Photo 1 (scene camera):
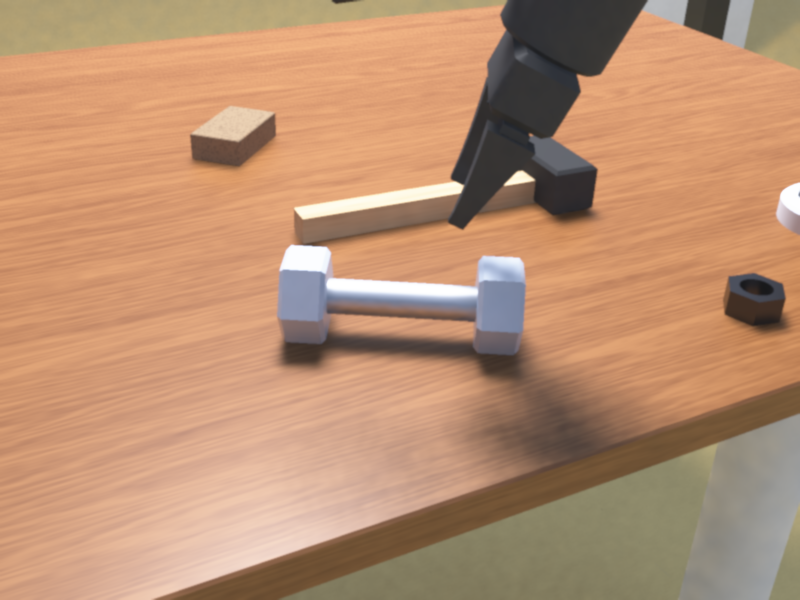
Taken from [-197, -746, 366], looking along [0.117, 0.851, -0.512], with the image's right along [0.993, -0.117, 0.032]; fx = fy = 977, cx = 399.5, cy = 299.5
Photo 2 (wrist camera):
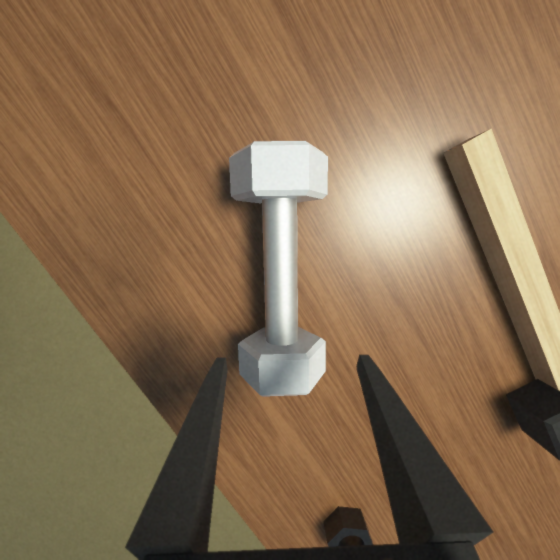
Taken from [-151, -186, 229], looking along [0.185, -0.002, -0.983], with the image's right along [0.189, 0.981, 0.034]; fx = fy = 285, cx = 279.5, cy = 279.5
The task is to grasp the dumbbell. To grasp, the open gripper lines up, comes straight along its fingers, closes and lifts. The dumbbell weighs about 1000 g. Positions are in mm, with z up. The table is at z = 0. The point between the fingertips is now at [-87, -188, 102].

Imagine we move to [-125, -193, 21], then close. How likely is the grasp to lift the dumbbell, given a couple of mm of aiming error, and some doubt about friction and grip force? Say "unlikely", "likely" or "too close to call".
likely

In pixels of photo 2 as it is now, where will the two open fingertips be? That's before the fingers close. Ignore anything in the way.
[224, 265] and [310, 264]

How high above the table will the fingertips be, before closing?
21 mm

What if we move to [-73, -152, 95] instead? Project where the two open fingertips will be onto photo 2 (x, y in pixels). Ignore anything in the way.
[303, 368] and [426, 366]

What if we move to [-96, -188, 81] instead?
[228, 330] and [344, 328]

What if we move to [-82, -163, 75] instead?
[278, 341] and [386, 339]

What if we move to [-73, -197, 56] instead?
[228, 352] and [325, 350]
